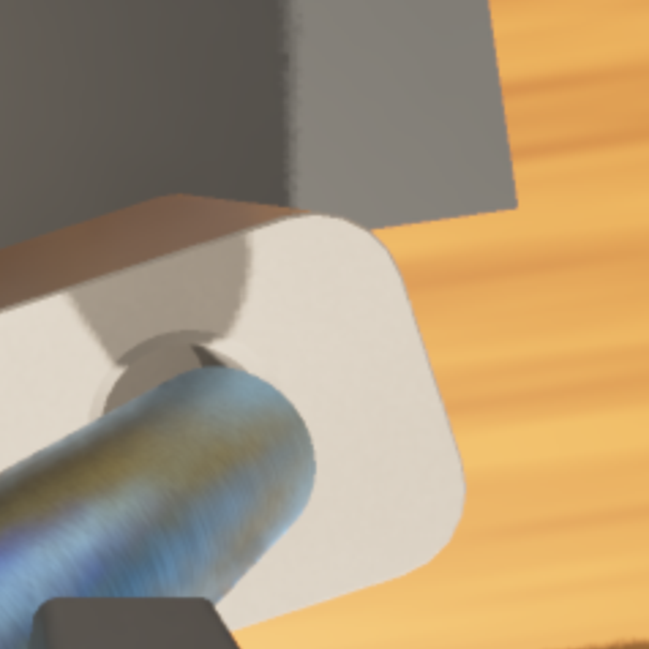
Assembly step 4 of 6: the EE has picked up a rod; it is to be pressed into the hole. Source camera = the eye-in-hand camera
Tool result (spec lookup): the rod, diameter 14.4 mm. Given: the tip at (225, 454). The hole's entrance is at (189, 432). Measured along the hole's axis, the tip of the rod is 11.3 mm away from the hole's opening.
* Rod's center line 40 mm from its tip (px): (50, 588)
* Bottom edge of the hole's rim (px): (189, 518)
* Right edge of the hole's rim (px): (275, 432)
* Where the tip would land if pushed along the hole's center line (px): (190, 430)
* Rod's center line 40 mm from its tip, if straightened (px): (421, 590)
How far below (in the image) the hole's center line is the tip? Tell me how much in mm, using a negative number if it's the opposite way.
-0.2
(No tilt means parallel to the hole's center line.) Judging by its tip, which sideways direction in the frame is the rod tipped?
Right
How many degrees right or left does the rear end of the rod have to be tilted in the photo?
29° right.
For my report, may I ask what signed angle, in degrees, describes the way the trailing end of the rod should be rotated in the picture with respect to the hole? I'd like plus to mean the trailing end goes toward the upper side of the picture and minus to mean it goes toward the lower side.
+2°
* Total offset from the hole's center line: 0.2 mm
